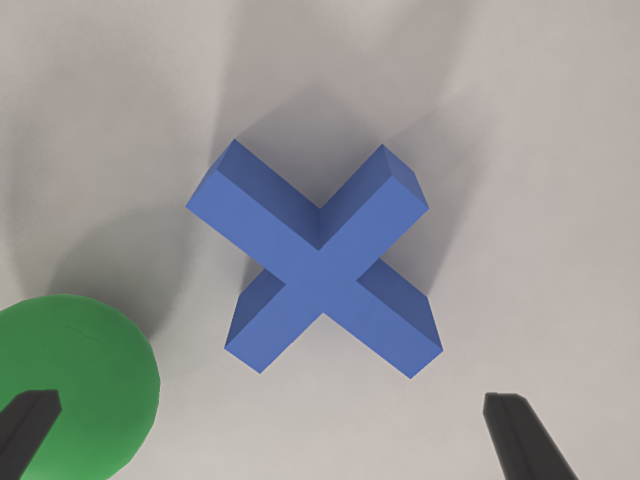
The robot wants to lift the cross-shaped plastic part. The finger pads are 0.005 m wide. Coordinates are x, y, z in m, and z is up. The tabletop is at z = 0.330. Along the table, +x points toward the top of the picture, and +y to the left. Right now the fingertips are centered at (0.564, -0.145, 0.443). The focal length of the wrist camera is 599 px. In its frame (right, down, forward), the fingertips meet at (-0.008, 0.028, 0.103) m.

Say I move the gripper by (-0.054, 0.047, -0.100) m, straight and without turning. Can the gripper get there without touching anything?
No
